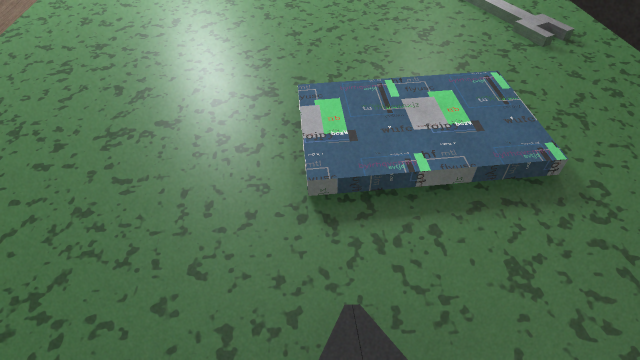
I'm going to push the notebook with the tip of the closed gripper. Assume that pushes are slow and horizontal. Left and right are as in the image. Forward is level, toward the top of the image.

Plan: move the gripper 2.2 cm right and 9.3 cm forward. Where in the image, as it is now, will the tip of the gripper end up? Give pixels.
(382, 149)

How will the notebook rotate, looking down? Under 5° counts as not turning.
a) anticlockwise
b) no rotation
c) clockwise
c

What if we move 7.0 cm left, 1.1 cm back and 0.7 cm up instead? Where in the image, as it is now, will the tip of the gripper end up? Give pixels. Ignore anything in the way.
(156, 334)

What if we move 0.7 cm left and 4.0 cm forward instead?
(330, 227)

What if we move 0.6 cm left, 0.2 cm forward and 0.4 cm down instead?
(337, 310)

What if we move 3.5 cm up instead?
(356, 263)

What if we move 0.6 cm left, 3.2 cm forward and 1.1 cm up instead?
(335, 227)
